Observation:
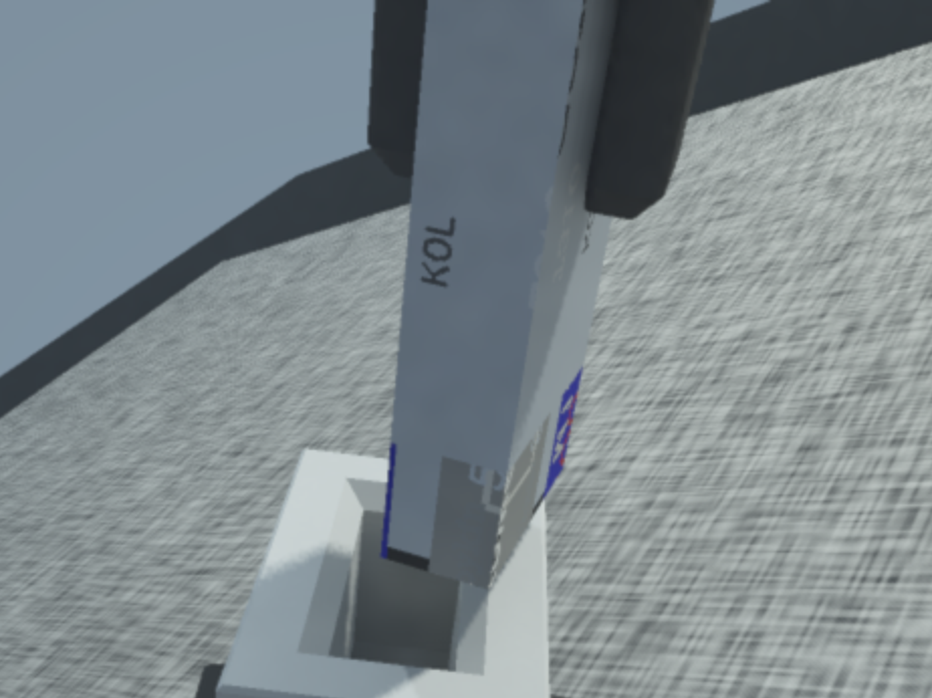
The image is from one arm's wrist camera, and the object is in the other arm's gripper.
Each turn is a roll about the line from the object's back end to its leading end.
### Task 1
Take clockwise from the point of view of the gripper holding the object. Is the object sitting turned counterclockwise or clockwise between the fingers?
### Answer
Clockwise
